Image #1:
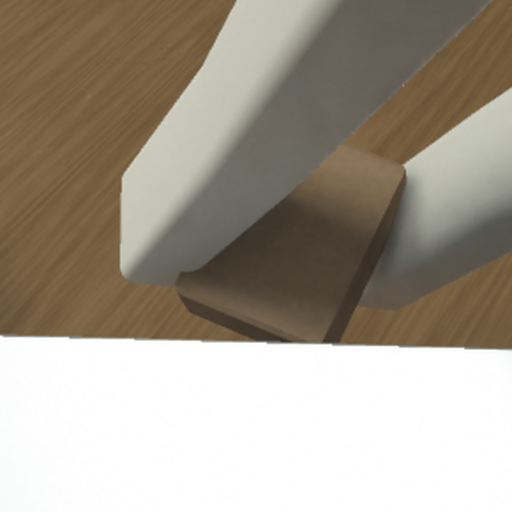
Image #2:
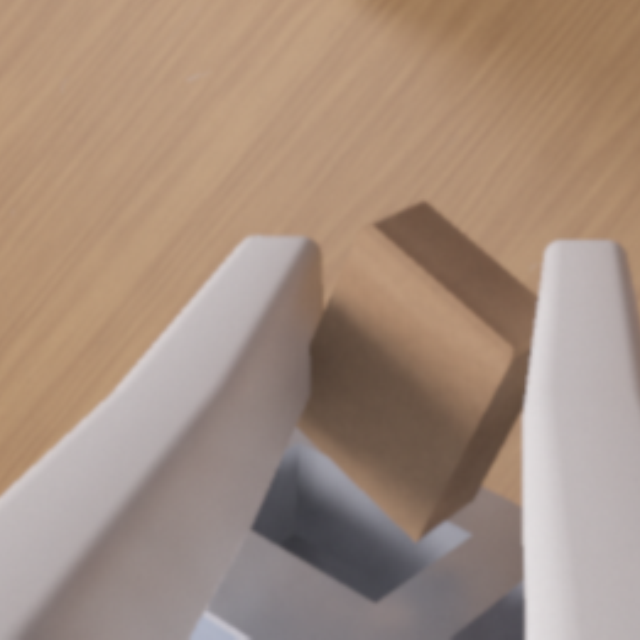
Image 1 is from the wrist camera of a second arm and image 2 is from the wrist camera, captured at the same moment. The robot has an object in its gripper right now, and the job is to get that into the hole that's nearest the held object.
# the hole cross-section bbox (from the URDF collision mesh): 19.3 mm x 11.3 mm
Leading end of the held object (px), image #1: (249, 331)
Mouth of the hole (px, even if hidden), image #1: (216, 380)
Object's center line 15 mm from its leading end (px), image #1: (317, 197)
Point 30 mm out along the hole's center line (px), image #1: (246, 90)
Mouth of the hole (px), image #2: (334, 516)
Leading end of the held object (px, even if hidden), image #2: (375, 460)
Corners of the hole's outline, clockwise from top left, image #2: (197, 498), (299, 442), (472, 534), (375, 603)
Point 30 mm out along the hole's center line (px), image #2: (356, 170)
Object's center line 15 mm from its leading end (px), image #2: (441, 323)
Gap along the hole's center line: 5.4 mm
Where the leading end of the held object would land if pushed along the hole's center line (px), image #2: (371, 518)
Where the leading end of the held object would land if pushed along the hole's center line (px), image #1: (244, 386)
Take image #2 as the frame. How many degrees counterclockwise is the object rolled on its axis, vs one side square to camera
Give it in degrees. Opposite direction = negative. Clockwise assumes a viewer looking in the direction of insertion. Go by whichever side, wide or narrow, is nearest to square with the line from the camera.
-24
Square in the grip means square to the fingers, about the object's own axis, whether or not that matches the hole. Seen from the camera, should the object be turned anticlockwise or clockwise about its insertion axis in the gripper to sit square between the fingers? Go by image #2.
Anticlockwise
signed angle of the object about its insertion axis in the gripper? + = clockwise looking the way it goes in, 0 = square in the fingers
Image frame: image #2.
+35°
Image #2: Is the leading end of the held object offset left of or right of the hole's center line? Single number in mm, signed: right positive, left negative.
2.9
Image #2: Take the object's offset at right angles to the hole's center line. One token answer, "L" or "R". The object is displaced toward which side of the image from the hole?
R
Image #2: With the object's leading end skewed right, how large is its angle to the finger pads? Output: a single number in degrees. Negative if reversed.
-23
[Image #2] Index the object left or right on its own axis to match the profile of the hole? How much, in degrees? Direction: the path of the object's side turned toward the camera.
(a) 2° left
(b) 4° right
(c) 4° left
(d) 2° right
a
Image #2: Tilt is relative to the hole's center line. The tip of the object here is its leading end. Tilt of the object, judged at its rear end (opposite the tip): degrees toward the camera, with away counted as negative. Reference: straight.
13°
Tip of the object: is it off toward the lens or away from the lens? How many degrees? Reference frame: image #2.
Away from the lens, 13°
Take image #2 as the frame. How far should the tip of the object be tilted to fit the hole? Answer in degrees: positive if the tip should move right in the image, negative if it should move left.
+16°
